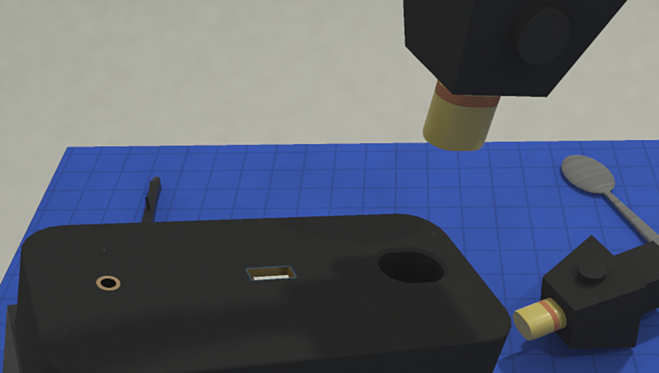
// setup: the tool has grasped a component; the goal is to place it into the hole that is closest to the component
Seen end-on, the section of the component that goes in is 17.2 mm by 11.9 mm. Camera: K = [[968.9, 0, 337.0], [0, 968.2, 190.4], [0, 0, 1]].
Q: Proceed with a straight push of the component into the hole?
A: Yes. It's lined up and straight, so guide it straight in.
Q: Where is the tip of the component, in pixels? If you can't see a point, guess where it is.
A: (452, 139)
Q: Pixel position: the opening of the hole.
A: (411, 264)
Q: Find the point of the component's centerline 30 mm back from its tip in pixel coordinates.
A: (487, 33)
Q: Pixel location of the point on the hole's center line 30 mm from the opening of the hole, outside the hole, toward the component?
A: (441, 173)
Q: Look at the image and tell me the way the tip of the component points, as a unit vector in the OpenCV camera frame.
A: [-0.22, 0.84, 0.50]
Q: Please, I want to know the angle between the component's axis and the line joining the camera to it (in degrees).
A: 65°
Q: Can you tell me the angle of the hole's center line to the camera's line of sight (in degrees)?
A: 57°
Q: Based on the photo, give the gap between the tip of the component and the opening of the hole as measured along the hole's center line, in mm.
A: 40.4 mm
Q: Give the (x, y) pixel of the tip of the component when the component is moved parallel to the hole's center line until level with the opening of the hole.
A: (411, 264)
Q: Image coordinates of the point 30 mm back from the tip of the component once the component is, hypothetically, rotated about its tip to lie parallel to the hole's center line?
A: (487, 33)
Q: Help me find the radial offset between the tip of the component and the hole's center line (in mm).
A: 0.0 mm
